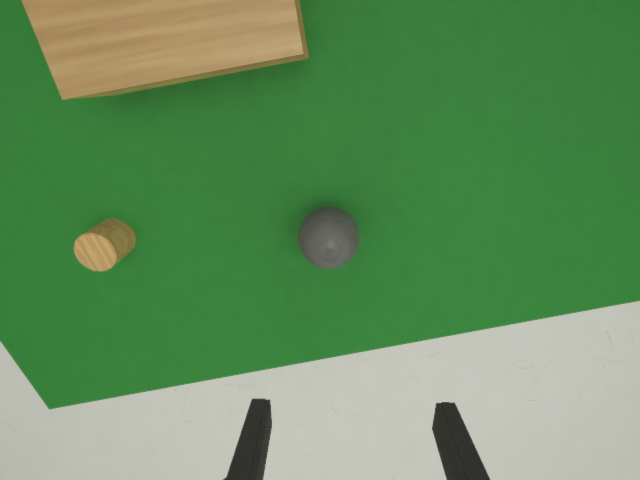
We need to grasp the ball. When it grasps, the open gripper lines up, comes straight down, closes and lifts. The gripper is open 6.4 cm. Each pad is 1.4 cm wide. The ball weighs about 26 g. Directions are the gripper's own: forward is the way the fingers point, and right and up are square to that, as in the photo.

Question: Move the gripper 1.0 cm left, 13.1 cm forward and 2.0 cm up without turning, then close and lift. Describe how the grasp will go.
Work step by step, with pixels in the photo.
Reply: Open fingertips: (282, 237) and (374, 238)
Their height above the table: 2.4 cm
Way in: clear.
The fingers overlap it by 2.0 cm from their tips.
Width at the pads: 4.2 cm
Once gripped, the pads press on it about 10° from head-on.
Weight: about 26 g
Center of mass: (328, 237), 0.1 cm horizontally from the middle of where it's gripped
The pads can hold that.
Answer: It's held firmly, and lifts cleanly.
